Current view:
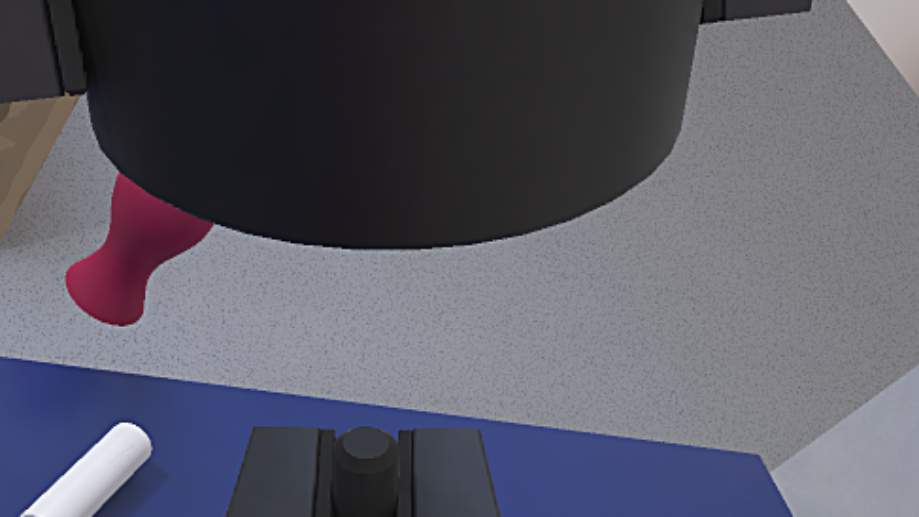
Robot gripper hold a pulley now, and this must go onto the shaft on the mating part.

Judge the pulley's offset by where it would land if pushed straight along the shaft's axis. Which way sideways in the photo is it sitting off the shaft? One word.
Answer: right

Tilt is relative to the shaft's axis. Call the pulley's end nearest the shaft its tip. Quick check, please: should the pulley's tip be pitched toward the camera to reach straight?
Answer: No

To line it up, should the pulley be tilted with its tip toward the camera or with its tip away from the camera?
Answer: Tilt it 4° with its tip away from the camera.

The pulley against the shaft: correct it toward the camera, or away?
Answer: away

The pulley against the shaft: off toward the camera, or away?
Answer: toward the camera
